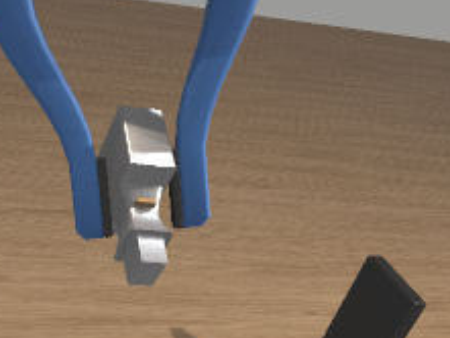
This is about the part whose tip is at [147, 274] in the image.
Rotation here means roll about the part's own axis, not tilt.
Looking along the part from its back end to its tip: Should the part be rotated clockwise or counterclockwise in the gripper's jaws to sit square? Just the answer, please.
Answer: clockwise
